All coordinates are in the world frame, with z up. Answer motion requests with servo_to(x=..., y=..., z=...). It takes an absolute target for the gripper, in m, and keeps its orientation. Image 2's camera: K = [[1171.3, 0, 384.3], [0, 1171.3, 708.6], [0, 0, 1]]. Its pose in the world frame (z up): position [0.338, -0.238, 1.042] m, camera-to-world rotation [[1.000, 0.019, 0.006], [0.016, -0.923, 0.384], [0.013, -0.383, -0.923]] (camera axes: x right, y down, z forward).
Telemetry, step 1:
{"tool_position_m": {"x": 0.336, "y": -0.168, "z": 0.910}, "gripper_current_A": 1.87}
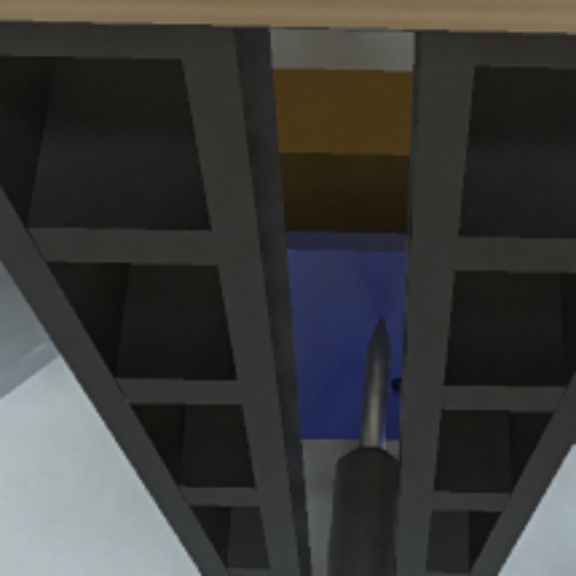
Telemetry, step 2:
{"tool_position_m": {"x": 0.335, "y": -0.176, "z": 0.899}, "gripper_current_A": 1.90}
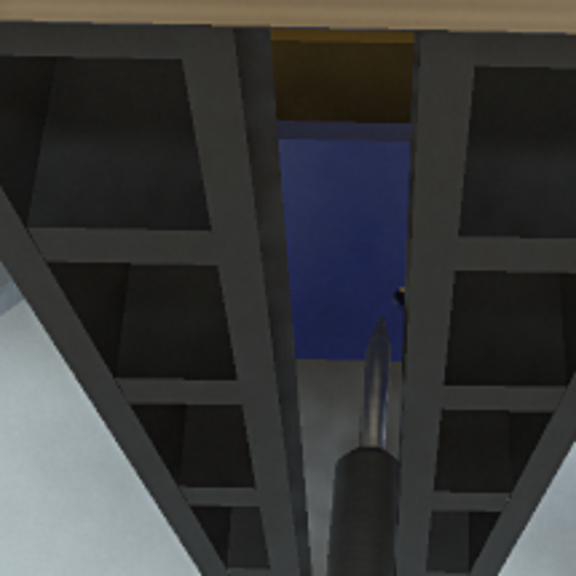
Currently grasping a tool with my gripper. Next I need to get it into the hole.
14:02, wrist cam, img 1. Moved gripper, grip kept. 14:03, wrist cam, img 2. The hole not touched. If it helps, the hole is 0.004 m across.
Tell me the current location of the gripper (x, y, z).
{"x": 0.335, "y": -0.176, "z": 0.899}

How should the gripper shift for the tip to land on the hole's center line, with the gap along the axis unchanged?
servo_to(x=0.339, y=-0.176, z=0.894)

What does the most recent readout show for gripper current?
1.90 A

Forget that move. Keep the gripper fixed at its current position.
servo_to(x=0.335, y=-0.176, z=0.899)
